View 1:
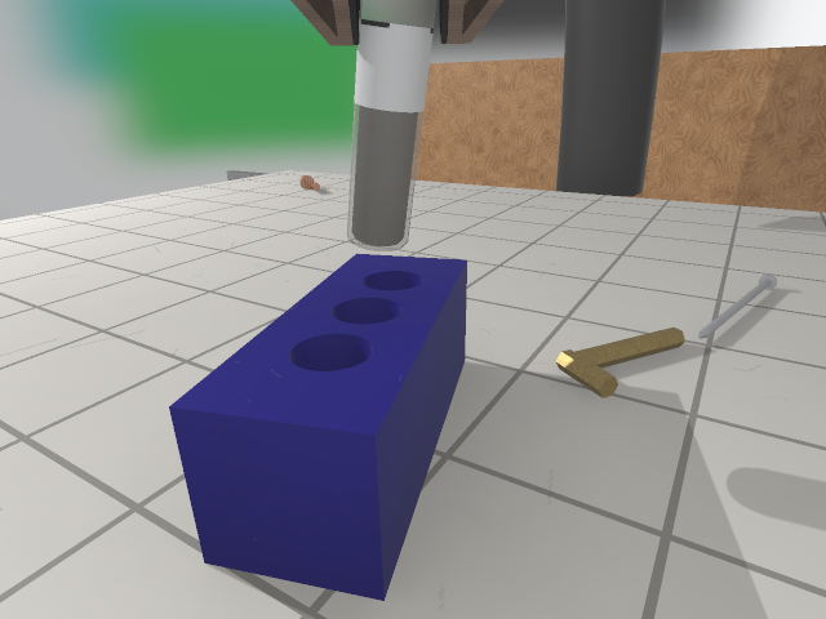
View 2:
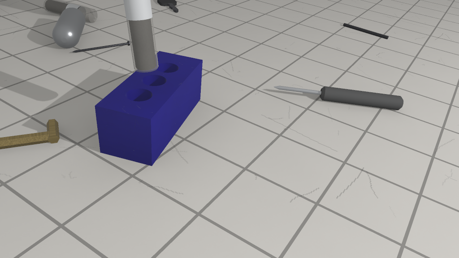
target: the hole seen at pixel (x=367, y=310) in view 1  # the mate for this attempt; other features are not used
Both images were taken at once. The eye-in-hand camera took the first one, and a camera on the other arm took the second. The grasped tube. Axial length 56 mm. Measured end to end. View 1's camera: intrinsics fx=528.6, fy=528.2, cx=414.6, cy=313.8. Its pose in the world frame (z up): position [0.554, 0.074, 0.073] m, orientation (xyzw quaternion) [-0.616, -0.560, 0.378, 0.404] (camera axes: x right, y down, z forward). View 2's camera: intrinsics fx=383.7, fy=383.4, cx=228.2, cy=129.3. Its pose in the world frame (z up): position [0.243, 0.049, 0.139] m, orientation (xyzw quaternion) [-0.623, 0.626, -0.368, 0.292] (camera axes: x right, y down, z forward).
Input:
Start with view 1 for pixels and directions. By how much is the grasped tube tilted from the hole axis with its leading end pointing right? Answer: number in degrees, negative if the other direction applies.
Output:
-7

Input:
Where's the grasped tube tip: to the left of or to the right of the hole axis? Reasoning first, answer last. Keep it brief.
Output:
Leading end at (377,240), hole at (367,310)
Gap along the axis ≈ 12.1 mm
Pushed straight in, it lands at (379,292)
Its miss has a component of 13.4 px right
Scale that way ≈ 4.6 px/mm
Offset = 13.4 / 4.6 = 2.9 mm
So: Right

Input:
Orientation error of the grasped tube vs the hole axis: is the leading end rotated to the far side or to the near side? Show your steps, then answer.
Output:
If it were straight, the grasped tube would be seen about 75° from end-on
It's seen about 68° from end-on
Its tail end leans 75 - 68 = 7° to the near side, so its leading end points to the far side
So: Far side

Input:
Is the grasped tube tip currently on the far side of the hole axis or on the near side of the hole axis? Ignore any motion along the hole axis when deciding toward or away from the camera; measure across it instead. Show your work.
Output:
View 1: leading end at (377,240), hole at (367,310)
View 2: leading end at (146,68), hole at (154,80)
Let g be the gap along the axis, d the offset away from view 1's camera, and s the offset to the right in view 1
s ≈ 2.9 mm
In view 1 it looks 15.0 mm out along the axis: 0.93 g + 0.38 d - 0.01 s = 15.0
In view 2 it looks 6.2 mm out along the axis: 0.89 g - 0.45 d + 0.05 s = 6.2
Solving: g = 12.0 mm, d = 10.2 mm
So: Far side
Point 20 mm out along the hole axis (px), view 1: (361,214)
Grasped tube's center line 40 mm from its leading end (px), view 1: (395,35)
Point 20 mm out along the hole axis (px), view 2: (153,48)
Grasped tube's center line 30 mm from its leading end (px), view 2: (138,13)
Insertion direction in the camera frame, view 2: [-0.09, 0.82, 0.56]
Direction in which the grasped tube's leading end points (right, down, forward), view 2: [0.03, 0.89, 0.46]
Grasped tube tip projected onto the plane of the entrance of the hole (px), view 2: (147,88)
